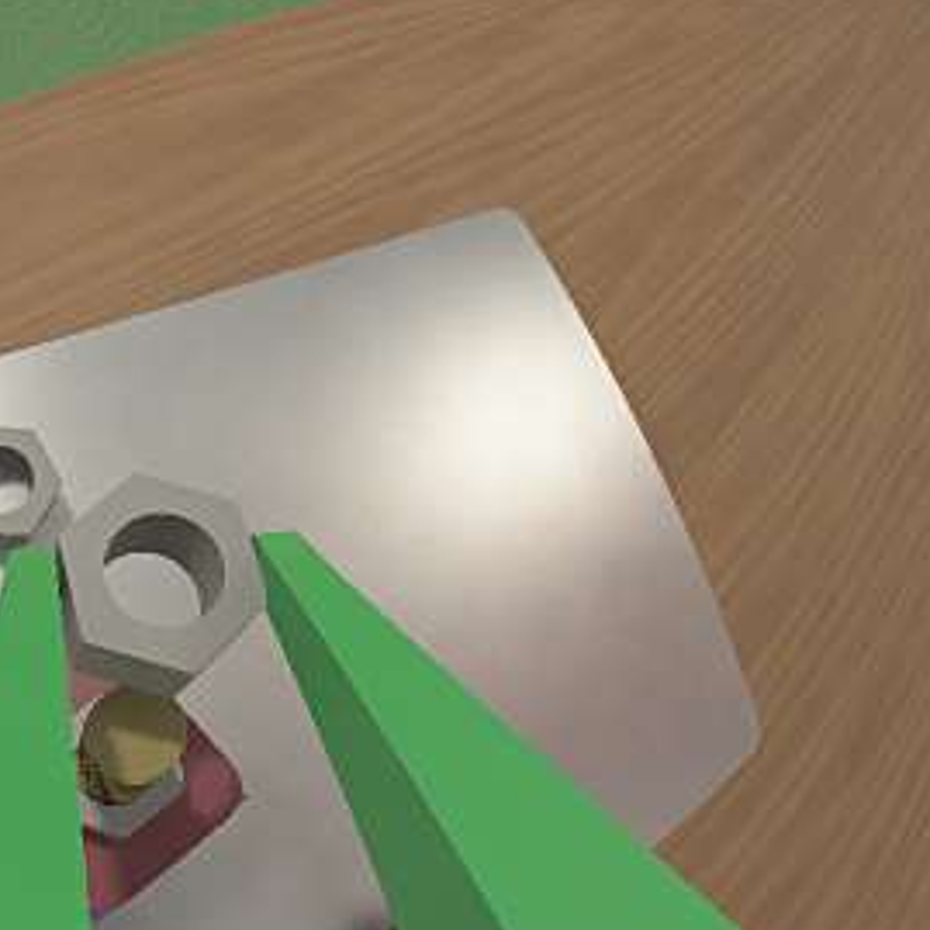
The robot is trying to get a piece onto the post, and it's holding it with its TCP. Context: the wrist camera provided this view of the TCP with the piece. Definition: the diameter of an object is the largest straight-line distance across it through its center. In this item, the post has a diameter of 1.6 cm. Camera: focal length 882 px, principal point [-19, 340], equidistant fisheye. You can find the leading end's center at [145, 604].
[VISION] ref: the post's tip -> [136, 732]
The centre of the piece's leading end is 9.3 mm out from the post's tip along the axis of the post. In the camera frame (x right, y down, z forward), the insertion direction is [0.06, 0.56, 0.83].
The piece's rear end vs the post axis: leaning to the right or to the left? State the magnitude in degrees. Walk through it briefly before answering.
Leading end at [145, 604]
10 mm back along its center line: [159, 578]
If it were straight, that would be at [153, 582]
The difference has a component of 6.3 px to the right
At about 7.38 px/mm, that's 6.3 / 7.38 = 0.9 mm
Its rear end leans asin(0.9 / 10) = 5° that way, so its leading end points to the left
Answer: right, 5°
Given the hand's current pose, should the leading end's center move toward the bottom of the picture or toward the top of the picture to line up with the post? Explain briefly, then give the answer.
Leading end at [145, 604], post at [136, 732]
Gap along the axis ≈ 9.3 mm
Pushed straight on, it lands at [139, 621]
Its miss has a component of 110.3 px toward the top of the picture
Scale that way ≈ 6.36 px/mm
Offset = 110.3 / 6.36 = 17.3 mm
Answer: down
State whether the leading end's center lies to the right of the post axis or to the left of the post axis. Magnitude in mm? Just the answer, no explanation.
right, 1.4 mm
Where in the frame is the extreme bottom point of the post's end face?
[138, 779]
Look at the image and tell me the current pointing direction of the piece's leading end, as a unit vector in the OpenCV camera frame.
[-0.02, 0.60, 0.80]
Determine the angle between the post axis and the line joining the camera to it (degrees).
10°
